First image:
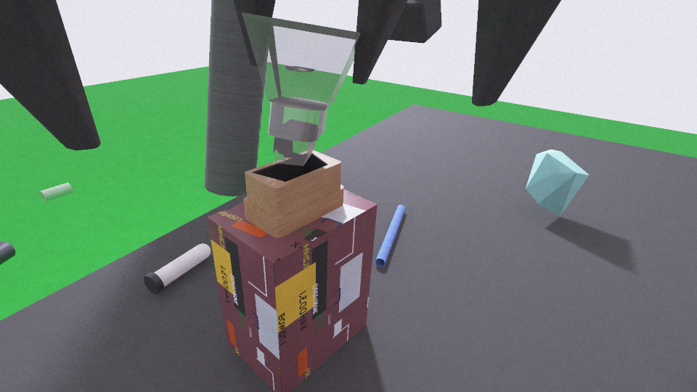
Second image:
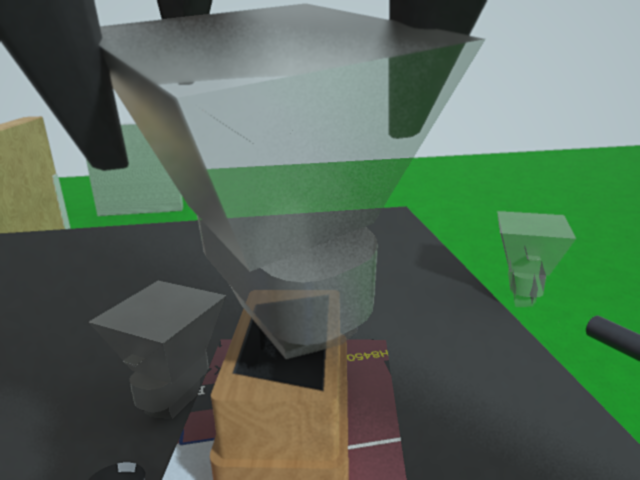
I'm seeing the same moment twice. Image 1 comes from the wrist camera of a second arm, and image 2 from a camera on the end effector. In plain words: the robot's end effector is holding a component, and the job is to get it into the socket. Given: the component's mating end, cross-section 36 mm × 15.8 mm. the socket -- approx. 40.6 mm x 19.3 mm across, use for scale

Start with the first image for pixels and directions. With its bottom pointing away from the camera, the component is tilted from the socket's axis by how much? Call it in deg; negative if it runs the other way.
-8
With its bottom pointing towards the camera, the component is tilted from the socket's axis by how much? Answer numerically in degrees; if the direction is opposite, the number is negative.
8
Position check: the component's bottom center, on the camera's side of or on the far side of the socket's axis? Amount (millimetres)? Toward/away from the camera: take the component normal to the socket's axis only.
0.3 mm to the far side
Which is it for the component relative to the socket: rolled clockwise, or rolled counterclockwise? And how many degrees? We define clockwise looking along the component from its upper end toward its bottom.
37° counterclockwise
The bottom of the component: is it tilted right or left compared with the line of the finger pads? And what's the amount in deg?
1° left
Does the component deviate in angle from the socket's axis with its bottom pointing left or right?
left
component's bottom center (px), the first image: (295, 158)
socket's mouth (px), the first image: (295, 166)
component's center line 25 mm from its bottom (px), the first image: (300, 111)
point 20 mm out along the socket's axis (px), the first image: (294, 131)
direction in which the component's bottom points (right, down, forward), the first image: [-0.16, 0.93, 0.32]
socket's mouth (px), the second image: (285, 335)
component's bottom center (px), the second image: (285, 319)
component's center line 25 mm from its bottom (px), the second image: (279, 232)
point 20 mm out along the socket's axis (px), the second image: (281, 260)
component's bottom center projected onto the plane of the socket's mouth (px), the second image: (286, 335)
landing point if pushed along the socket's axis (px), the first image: (295, 166)
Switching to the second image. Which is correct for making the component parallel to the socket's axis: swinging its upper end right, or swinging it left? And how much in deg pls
0°
